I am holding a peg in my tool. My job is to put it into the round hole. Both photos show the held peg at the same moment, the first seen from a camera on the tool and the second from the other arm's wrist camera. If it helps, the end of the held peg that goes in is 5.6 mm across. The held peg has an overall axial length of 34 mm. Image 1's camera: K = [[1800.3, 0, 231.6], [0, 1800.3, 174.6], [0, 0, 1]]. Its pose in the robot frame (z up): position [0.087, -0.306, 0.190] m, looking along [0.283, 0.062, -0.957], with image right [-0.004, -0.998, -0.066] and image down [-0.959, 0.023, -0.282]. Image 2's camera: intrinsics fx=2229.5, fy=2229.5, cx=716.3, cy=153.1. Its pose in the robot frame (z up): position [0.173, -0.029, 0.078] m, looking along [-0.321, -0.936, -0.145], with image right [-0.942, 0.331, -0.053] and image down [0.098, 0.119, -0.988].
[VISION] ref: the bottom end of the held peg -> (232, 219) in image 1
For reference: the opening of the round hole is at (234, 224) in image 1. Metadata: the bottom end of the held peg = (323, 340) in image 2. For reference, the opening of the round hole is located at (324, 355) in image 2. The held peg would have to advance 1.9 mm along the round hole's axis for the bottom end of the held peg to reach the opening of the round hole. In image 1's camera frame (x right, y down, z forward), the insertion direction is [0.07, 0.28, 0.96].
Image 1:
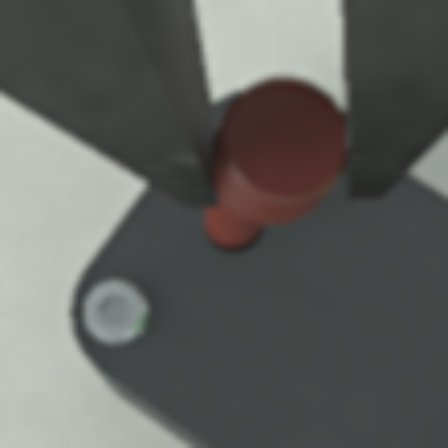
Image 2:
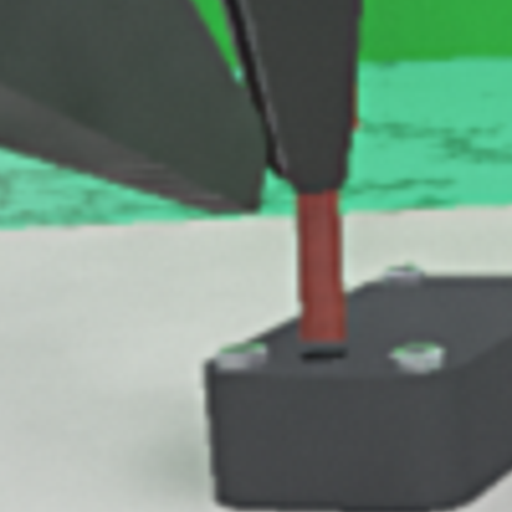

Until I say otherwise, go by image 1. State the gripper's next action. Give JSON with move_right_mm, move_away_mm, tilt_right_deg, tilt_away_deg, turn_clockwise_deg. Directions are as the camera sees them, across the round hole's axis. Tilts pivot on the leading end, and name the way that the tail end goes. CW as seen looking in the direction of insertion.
{"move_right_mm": 0.1, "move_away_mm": 0.0, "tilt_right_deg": -10, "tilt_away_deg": 7, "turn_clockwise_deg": 0}
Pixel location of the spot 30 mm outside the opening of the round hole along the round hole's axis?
(211, 132)
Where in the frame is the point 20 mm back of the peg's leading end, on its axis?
(261, 176)
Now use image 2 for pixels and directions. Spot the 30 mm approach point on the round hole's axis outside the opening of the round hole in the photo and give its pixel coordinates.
(304, 110)
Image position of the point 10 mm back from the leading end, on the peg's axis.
(320, 257)
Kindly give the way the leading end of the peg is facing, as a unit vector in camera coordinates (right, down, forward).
[0.05, 1.00, -0.06]
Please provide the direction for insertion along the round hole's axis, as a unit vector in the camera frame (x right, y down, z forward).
[0.05, 0.99, 0.14]
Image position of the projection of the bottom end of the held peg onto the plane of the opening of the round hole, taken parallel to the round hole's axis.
(324, 355)
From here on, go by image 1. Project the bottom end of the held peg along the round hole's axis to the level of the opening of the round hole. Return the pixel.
(234, 224)
